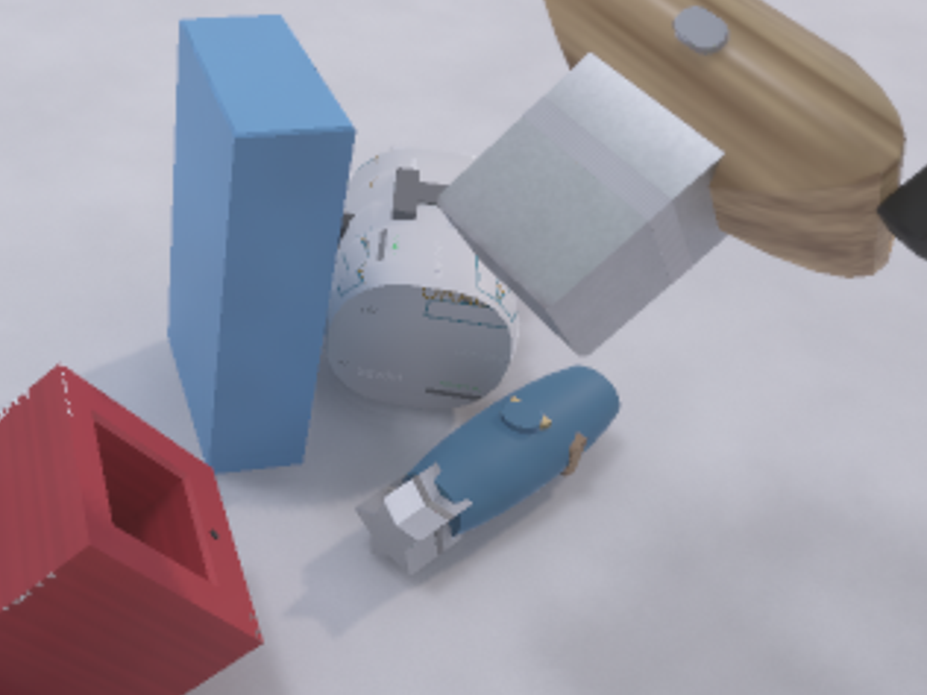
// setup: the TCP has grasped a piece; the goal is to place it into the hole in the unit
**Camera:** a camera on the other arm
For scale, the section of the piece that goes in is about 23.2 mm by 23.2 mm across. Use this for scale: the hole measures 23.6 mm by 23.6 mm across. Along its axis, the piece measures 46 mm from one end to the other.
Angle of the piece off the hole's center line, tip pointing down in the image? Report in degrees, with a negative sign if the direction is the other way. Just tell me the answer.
6
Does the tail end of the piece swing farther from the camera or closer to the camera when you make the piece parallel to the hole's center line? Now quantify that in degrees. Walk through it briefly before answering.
If it were straight, the piece would be seen about 87° from end-on
It's seen about 93° from end-on
Its tail end leans 93 - 87 = 6° farther from the camera, so its tip points closer to the camera
Answer: closer, 6°
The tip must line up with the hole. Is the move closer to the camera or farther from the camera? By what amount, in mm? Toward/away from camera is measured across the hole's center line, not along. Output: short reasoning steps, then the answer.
Tip at (509, 282), hole at (154, 497)
Gap along the axis ≈ 64.9 mm
Pushed straight in, it lands at (169, 529)
Its miss has a component of 6.5 px closer to the camera
Scale that way ≈ 2.54 px/mm
Offset = 6.5 / 2.54 = 2.6 mm
Answer: farther, 2.6 mm
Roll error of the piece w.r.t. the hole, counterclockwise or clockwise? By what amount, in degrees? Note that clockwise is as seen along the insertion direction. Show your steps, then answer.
Across its tip, its midline runs from (459, 234) to (563, 334)
Matched to the hole, that would run from (469, 246) to (553, 322)
So it's rolled about 20° counterclockwise
Answer: counterclockwise, 20°
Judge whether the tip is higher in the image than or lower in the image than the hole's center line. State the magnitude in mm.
lower, 5.5 mm
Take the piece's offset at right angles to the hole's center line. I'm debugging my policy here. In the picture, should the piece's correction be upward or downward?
Upward
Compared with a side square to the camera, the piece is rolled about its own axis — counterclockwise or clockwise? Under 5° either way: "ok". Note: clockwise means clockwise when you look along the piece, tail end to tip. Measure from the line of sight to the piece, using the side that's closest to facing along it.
clockwise
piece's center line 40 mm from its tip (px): (742, 72)
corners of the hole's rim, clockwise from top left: (95, 415), (186, 476), (214, 581), (116, 522)
